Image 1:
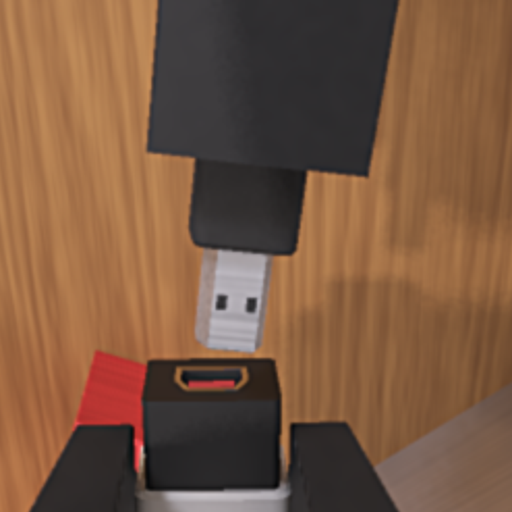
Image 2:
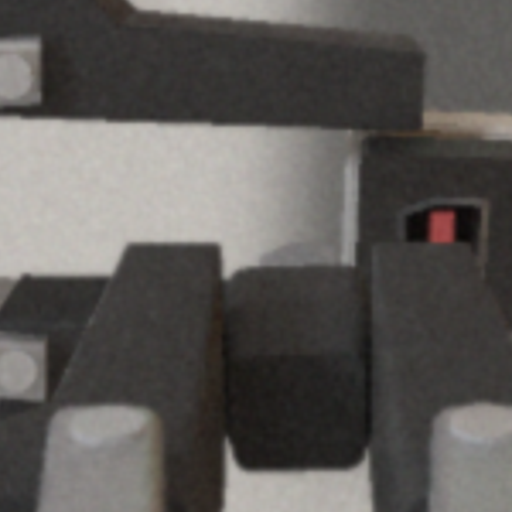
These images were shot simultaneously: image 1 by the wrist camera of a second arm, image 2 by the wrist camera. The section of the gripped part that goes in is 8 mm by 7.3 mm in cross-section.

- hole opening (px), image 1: (211, 378)
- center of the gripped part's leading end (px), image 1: (228, 343)
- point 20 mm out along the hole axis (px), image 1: (209, 232)
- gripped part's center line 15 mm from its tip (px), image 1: (243, 217)
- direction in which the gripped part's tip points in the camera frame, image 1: [-0.11, 0.91, 0.39]
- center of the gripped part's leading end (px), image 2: (297, 280)
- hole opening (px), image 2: (441, 244)
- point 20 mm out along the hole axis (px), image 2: (450, 289)
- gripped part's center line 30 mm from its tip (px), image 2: (298, 404)
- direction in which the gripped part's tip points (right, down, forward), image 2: [-0.01, -0.40, 0.92]
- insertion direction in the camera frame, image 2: [0.04, -0.29, 0.96]
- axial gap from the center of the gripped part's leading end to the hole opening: 9.6 mm
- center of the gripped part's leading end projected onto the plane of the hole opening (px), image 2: (301, 259)
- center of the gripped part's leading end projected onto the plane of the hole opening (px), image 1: (228, 417)
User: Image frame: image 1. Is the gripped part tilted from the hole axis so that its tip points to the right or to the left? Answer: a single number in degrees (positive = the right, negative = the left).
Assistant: -7
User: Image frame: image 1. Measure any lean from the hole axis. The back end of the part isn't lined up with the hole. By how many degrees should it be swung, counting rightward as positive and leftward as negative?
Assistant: -7°
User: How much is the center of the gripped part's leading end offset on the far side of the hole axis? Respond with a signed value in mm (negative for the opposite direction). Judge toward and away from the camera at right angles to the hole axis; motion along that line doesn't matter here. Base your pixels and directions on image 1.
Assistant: -14.7
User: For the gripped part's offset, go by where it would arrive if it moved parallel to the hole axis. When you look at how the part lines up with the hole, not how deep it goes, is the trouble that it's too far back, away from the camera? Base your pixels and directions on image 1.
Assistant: No
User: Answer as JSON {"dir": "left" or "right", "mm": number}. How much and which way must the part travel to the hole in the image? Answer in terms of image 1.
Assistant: {"dir": "left", "mm": 2.2}
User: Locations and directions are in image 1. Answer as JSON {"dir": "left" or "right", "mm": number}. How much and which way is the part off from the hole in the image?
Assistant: {"dir": "right", "mm": 2.2}
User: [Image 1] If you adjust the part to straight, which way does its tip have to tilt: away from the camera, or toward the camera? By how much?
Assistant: Away from the camera, 3 degrees
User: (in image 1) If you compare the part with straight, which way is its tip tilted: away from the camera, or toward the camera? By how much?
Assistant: Toward the camera, 3 degrees
